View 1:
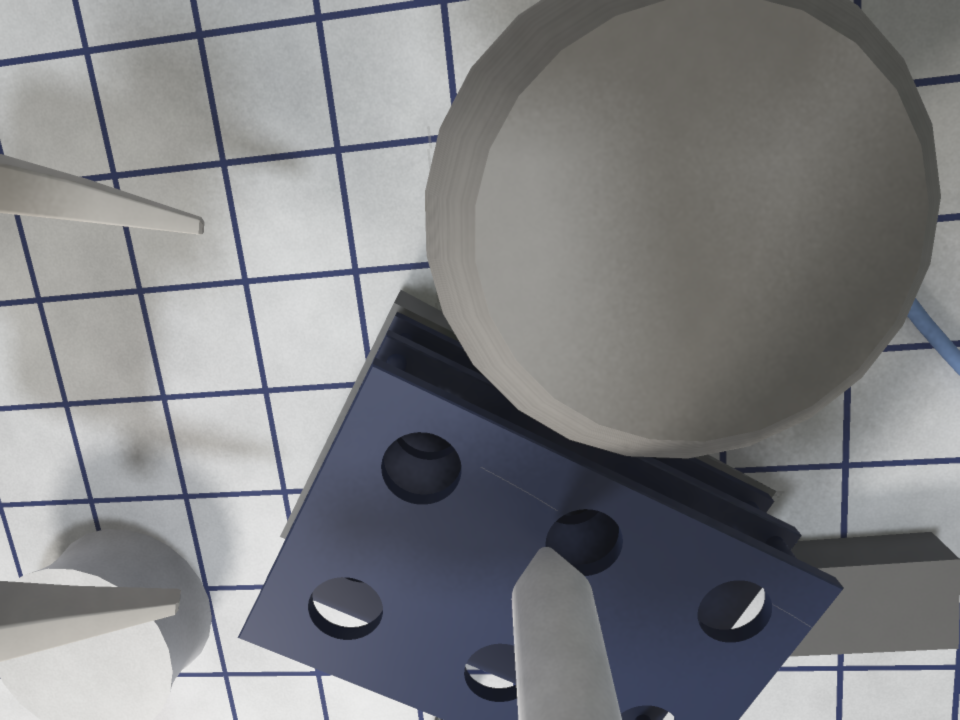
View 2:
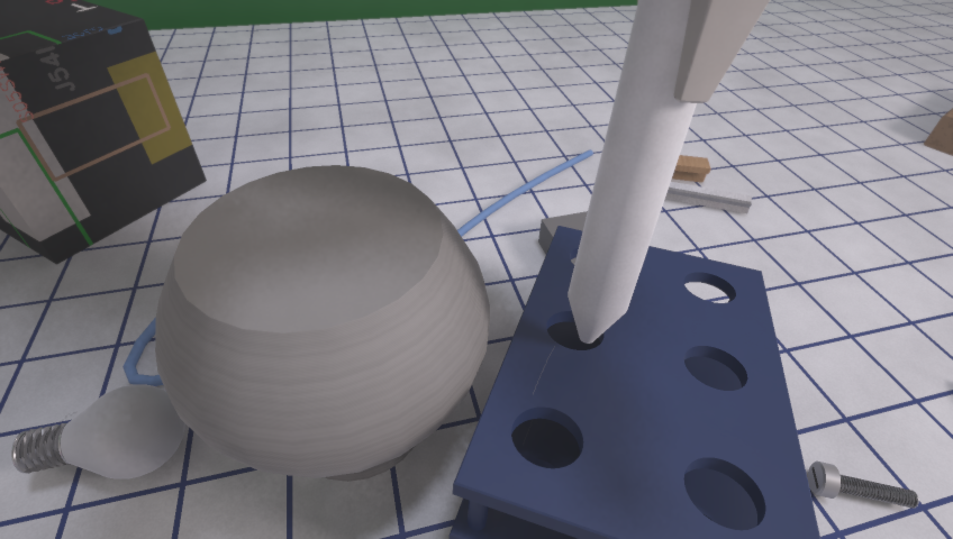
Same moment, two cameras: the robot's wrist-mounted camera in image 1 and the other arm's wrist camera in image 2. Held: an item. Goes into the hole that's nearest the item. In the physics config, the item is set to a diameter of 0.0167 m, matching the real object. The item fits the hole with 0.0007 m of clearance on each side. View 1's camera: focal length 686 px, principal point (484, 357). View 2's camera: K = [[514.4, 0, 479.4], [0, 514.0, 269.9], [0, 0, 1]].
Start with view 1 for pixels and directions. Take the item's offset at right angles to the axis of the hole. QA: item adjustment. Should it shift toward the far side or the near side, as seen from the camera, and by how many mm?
Far side, 2.5 mm
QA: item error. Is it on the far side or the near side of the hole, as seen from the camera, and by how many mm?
Near side, 2.5 mm
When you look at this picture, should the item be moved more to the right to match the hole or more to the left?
right
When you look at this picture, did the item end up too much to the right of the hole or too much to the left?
left
